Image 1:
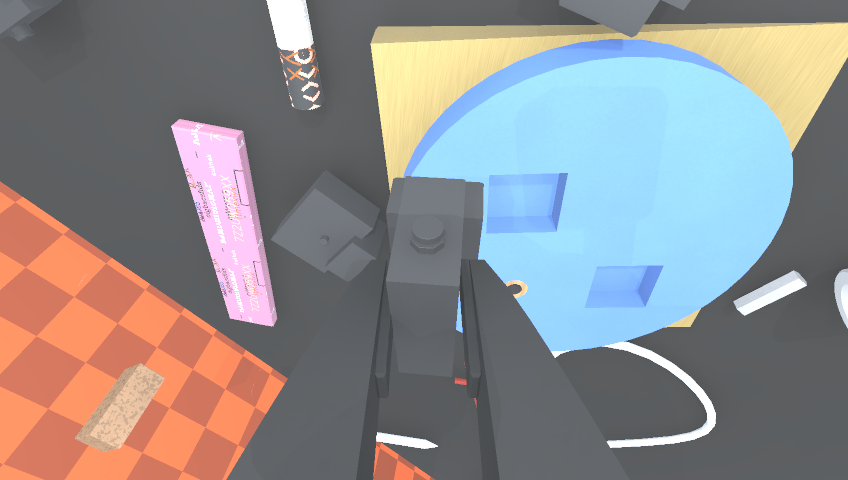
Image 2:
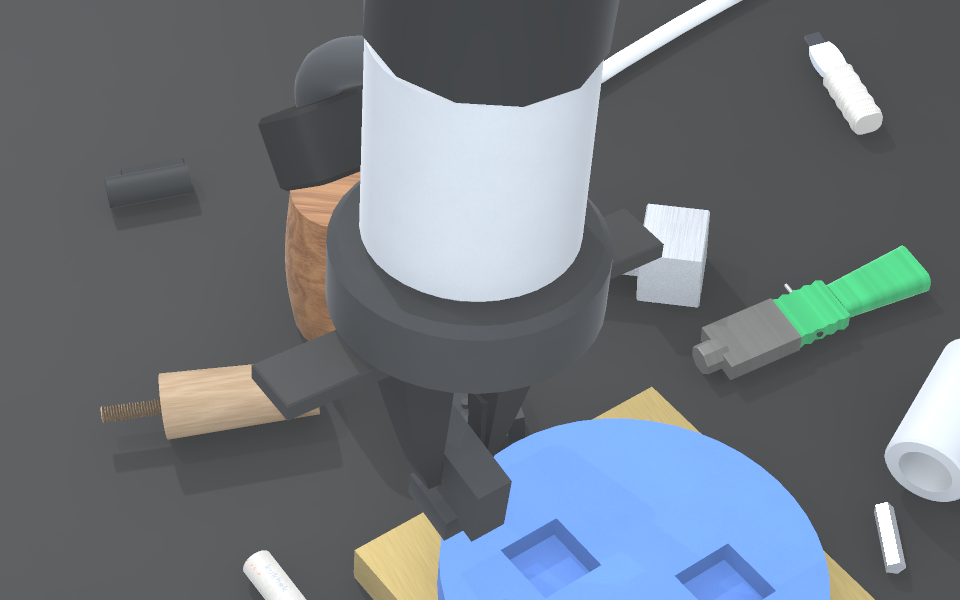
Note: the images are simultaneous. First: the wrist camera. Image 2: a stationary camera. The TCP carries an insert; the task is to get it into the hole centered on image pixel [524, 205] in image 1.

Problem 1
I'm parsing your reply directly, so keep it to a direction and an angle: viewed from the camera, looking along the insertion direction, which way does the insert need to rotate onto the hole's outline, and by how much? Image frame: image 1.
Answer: counterclockwise 3°
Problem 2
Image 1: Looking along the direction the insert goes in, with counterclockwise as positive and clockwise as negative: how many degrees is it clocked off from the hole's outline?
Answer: -3°
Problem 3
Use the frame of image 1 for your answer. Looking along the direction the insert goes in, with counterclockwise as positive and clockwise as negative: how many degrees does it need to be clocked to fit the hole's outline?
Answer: 3°
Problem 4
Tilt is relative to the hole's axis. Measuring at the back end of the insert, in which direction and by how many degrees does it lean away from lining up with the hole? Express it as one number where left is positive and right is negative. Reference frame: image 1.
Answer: +5°
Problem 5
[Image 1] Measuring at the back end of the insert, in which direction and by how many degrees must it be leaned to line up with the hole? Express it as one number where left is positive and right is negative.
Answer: -5°
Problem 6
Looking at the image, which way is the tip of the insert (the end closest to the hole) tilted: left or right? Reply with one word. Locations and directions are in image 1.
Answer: right
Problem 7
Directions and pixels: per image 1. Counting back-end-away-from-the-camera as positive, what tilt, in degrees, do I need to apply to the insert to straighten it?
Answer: -7 degrees
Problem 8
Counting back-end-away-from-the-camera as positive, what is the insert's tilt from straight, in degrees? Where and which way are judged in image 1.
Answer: 7 degrees
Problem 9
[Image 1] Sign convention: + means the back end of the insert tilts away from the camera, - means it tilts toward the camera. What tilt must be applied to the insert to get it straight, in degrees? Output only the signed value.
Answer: -7
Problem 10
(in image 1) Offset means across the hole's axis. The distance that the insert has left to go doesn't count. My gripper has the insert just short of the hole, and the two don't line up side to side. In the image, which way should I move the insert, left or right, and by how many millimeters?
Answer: Right, 23 mm
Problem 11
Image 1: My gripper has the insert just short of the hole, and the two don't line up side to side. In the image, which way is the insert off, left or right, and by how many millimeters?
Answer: Left, 23 mm
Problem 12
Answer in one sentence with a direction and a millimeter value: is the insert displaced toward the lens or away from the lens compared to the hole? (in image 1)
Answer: It is displaced 23 mm toward the lens.
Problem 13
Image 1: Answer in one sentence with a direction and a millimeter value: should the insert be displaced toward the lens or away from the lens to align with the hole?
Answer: It should be displaced 23 mm away from the lens.
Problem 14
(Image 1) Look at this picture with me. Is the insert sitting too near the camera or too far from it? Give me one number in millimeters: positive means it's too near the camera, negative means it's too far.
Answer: +23 mm
